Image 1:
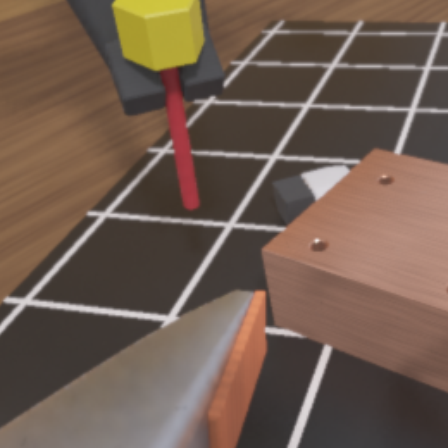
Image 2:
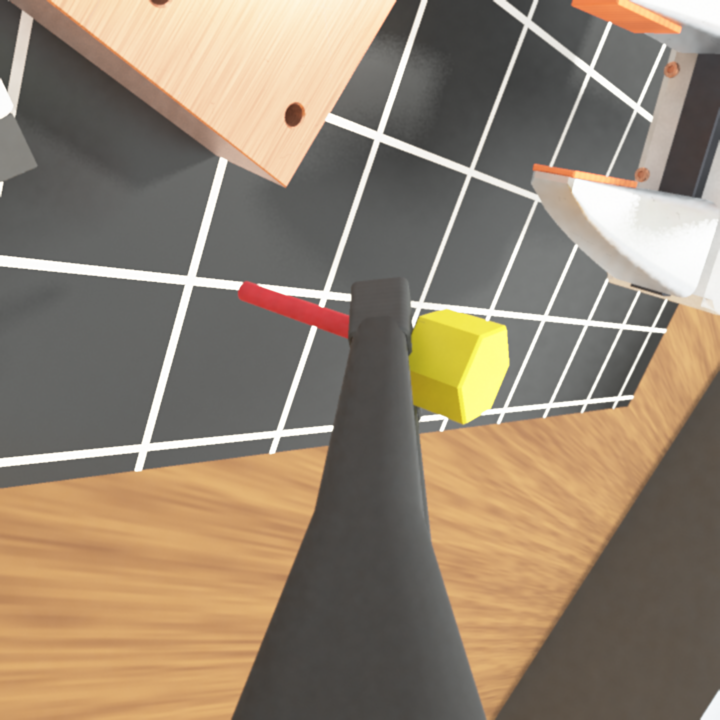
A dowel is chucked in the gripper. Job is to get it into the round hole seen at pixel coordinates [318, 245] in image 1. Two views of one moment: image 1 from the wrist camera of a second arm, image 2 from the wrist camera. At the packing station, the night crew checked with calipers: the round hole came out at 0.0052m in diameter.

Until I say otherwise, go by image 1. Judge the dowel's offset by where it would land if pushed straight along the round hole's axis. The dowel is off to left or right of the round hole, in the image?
Left
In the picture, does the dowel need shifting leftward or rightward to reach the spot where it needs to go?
It needs shifting rightward.
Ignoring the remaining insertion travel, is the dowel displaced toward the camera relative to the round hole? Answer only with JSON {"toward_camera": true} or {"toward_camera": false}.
{"toward_camera": false}
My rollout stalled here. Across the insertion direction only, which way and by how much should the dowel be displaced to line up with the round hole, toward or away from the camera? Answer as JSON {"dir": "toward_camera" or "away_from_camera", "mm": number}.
{"dir": "toward_camera", "mm": 22}
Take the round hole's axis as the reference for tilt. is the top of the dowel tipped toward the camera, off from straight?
yes
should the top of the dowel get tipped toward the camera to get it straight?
no
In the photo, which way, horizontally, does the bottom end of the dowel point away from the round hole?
Left
